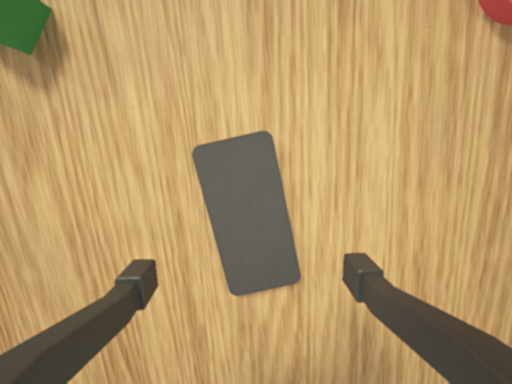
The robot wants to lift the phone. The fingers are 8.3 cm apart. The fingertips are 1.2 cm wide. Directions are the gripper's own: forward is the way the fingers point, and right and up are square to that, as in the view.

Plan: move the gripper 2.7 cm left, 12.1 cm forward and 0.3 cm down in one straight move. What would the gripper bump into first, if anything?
The phone
